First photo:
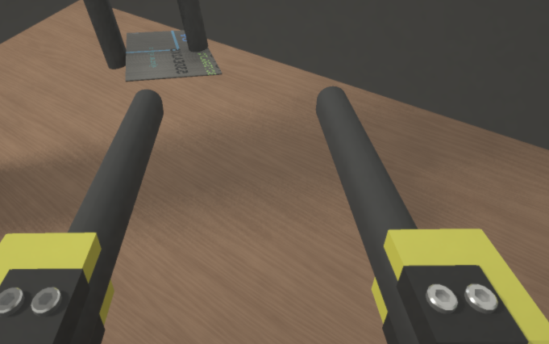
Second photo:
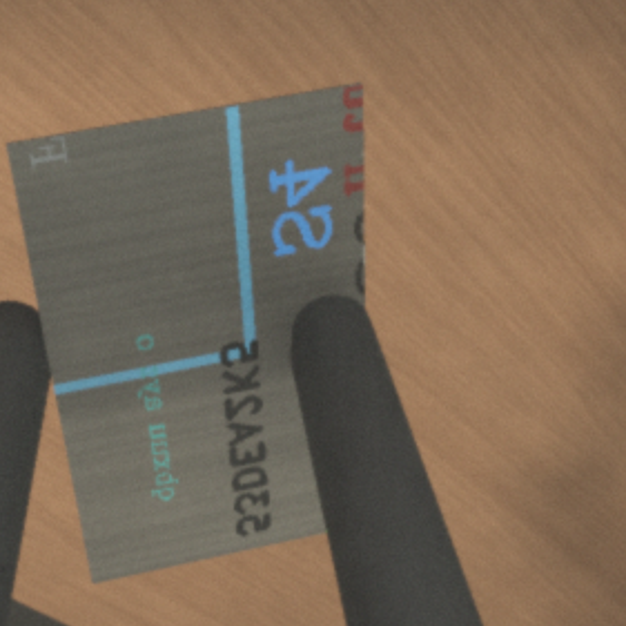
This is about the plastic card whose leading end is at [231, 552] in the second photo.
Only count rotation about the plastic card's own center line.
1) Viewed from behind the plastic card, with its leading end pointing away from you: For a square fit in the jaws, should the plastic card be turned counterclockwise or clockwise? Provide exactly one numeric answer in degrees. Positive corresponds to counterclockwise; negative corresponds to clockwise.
-11

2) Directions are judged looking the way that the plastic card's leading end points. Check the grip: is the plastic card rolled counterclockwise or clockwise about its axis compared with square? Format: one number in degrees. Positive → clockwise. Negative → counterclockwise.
-11

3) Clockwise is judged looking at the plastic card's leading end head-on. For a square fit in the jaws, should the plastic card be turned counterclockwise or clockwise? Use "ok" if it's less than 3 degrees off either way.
counterclockwise

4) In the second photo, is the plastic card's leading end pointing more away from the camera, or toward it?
away
